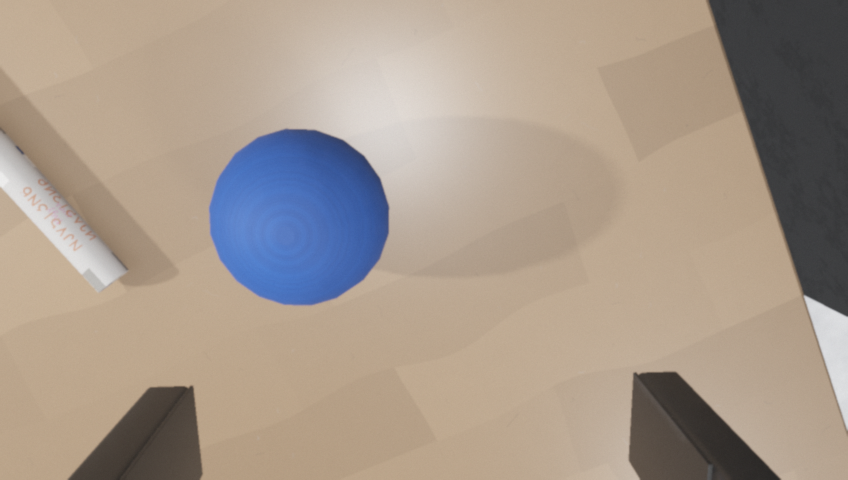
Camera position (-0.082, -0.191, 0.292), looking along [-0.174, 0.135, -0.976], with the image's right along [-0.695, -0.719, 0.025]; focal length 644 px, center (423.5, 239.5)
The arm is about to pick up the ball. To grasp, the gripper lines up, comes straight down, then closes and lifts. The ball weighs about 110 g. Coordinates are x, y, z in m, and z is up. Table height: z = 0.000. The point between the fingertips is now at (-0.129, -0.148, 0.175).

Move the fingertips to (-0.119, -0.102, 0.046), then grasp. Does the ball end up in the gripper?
No
